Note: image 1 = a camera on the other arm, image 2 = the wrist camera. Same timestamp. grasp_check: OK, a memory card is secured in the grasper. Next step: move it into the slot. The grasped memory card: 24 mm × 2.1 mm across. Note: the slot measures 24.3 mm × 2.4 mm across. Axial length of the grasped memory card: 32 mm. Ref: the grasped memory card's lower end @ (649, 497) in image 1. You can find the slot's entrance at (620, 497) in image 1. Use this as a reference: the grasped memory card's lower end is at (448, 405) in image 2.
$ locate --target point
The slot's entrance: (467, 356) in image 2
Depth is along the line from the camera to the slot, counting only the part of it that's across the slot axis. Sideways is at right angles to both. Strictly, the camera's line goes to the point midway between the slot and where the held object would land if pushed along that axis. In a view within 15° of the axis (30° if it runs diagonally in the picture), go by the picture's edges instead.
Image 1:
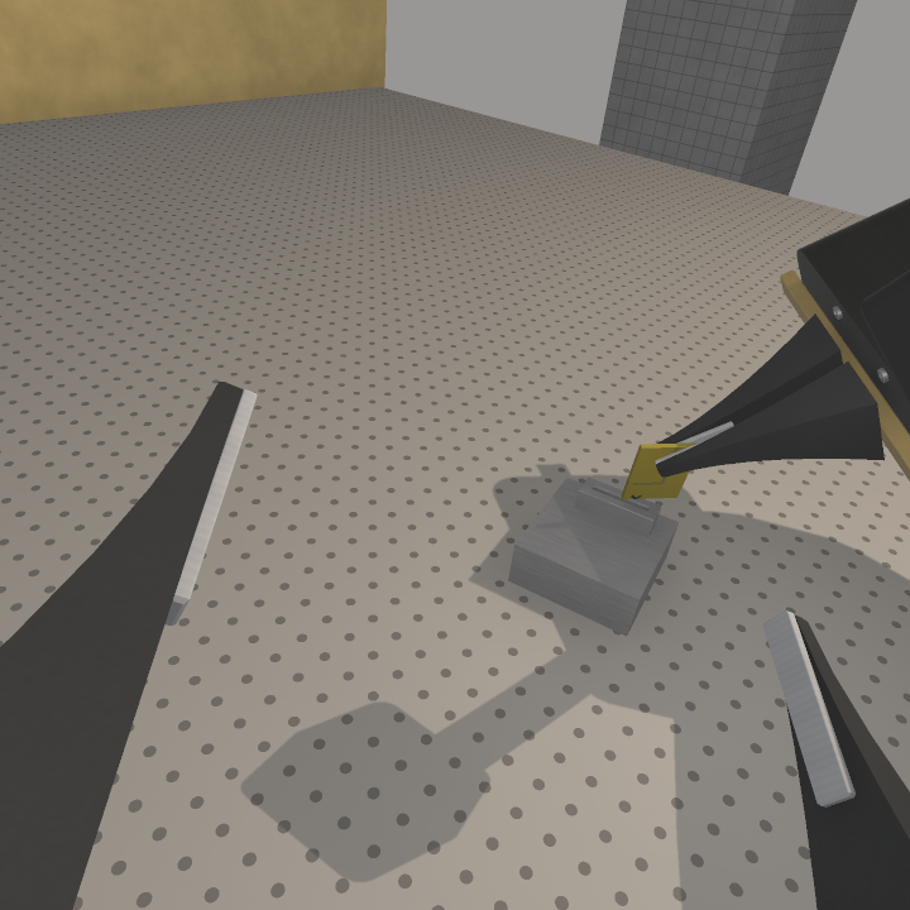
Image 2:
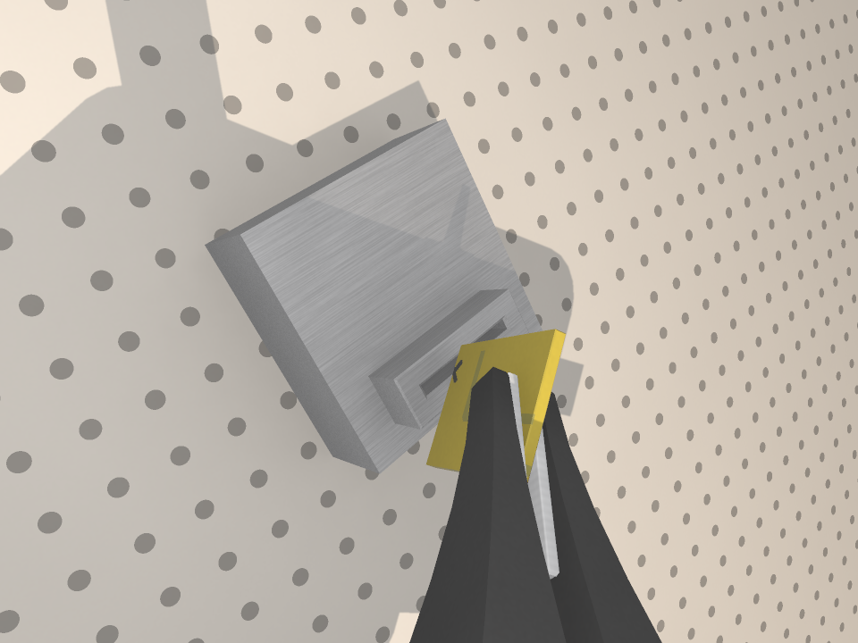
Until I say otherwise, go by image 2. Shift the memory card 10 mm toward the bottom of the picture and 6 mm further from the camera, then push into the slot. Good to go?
No. That move goes the wrong way. Swing the memory card's tail end 5 deg toward the bottom of the picture and 10 deg further from the camera, pivoting on its leading end. Twist it 36 deg clockwise, as seen from its tail end. Move the memory card 10 mm toward the top of the picture and 6 mm further from the camera. Then slide it straight in.

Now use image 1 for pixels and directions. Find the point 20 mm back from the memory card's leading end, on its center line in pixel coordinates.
(662, 465)

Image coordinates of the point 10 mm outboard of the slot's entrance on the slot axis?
(625, 479)

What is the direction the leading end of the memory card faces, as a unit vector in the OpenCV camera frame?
[-0.07, 0.67, 0.74]

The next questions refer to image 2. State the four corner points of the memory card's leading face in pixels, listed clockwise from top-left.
(460, 345), (469, 348), (435, 467), (425, 464)

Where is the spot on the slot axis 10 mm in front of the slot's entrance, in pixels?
(500, 358)

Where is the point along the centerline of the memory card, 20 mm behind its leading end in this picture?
(501, 405)

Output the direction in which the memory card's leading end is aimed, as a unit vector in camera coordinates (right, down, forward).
[-0.42, 0.11, 0.90]

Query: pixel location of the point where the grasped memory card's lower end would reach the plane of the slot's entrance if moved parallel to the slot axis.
(439, 403)

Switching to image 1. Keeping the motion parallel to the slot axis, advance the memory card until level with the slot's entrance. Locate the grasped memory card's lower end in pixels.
(647, 502)
